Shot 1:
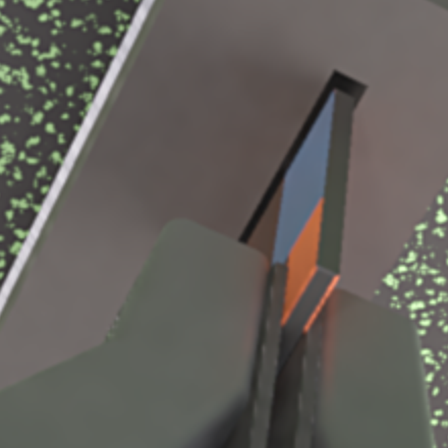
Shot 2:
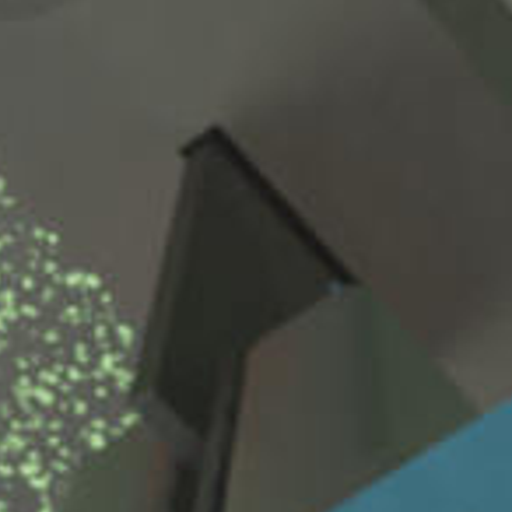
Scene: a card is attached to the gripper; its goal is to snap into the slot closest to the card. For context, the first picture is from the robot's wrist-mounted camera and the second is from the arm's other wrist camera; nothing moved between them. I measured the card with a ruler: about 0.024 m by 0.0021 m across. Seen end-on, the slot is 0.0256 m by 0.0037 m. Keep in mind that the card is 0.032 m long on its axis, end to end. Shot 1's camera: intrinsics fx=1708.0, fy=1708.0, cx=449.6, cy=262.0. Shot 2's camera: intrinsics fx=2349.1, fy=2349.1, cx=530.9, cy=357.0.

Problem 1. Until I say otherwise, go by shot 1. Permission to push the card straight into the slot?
Yes. It's lined up and straight, so slide it straight in.
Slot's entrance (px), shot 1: [291, 181]
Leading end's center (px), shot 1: [289, 190]
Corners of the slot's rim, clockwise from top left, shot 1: [334, 69], [368, 85], [252, 286], [219, 272]
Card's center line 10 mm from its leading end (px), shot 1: [281, 243]
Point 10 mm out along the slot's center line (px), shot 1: [284, 233]
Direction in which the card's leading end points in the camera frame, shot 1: [-0.01, -0.52, 0.85]
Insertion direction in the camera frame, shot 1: [-0.01, -0.52, 0.85]
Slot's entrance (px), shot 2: [313, 266]
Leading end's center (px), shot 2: [308, 270]
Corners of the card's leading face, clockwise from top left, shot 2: [187, 156], [210, 140], [423, 378], [401, 392]
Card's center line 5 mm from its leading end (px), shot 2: [304, 306]
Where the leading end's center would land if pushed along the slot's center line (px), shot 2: [310, 262]
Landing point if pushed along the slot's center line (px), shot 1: [289, 184]
